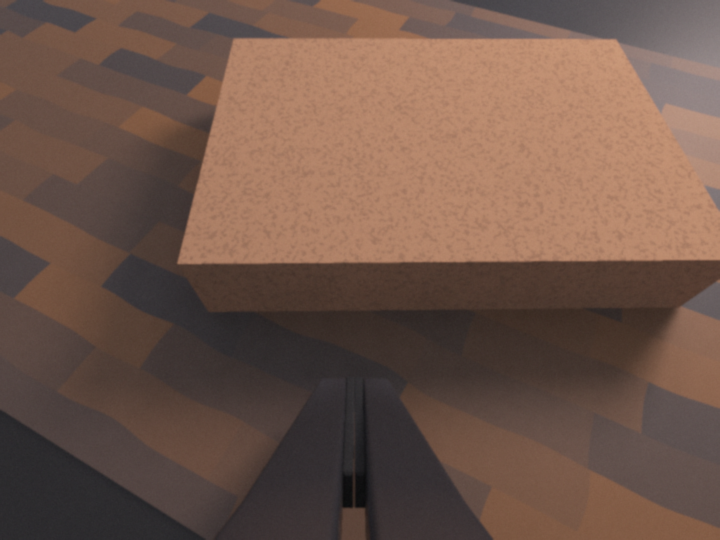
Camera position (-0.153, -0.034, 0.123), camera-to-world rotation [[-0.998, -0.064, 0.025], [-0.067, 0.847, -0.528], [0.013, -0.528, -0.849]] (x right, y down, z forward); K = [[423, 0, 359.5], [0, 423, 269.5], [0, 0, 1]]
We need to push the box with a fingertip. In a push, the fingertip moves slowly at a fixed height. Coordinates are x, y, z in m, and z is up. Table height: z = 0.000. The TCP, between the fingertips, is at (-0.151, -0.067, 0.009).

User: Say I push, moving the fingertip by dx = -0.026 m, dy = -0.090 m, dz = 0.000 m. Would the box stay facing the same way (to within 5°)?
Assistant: Yes.
